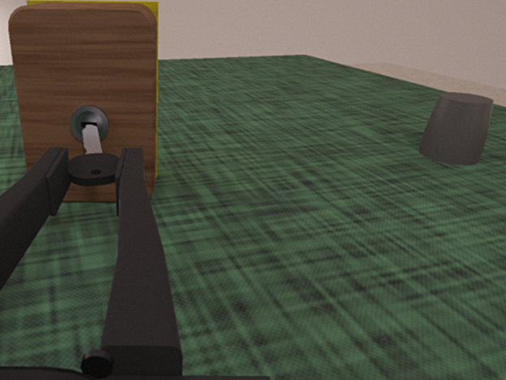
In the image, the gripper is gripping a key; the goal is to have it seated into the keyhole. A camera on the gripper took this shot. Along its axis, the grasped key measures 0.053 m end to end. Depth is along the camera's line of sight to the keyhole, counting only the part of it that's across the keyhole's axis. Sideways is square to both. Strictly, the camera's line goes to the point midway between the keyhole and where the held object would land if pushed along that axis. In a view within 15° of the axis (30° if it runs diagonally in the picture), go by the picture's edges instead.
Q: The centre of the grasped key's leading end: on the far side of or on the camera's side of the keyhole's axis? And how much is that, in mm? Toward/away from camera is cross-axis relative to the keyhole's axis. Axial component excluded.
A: far side, 1 mm
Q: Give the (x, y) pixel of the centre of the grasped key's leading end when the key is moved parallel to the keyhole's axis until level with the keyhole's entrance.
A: [89, 126]
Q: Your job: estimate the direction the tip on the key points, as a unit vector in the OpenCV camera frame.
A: [-0.21, -0.47, 0.86]
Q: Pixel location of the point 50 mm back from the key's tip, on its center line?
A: [96, 178]
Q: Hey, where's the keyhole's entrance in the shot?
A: [88, 124]
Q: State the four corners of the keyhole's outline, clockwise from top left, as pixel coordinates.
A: [80, 121], [97, 122], [97, 127], [80, 127]
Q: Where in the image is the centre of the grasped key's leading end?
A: [88, 127]
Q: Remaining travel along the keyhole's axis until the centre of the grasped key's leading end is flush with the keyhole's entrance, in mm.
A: 2 mm
